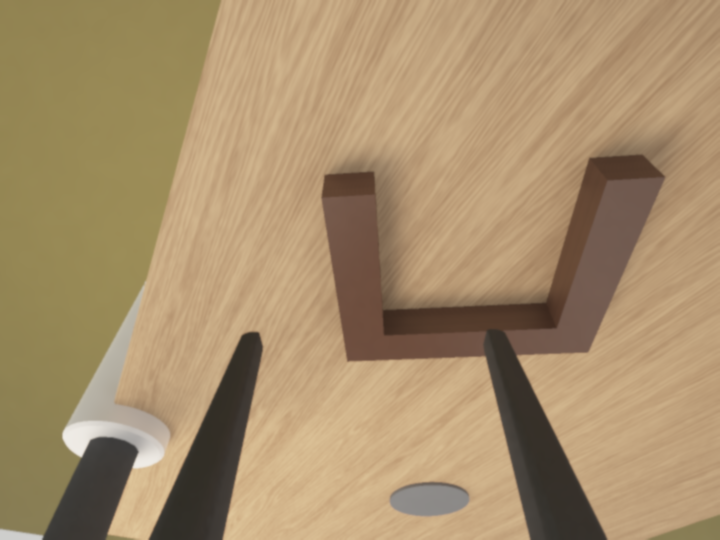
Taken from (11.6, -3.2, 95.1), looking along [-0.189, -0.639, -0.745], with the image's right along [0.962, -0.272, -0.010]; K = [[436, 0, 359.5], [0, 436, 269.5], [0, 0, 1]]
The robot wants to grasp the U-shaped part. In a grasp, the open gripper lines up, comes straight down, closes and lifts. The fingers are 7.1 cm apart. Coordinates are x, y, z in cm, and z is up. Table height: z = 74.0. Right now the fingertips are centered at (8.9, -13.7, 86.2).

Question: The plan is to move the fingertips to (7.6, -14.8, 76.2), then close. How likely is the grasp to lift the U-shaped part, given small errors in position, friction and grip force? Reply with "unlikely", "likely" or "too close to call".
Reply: too close to call

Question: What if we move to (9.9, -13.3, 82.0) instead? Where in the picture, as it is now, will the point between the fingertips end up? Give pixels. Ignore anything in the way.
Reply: (393, 239)

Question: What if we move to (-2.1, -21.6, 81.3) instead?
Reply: (218, 389)

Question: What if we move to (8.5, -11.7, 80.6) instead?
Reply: (347, 191)

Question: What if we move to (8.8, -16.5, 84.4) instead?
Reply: (387, 344)

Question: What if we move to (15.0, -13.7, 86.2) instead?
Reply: (574, 304)

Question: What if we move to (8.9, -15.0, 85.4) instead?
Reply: (381, 341)

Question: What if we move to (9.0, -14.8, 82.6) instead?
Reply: (381, 282)

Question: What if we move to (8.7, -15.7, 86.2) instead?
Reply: (380, 373)
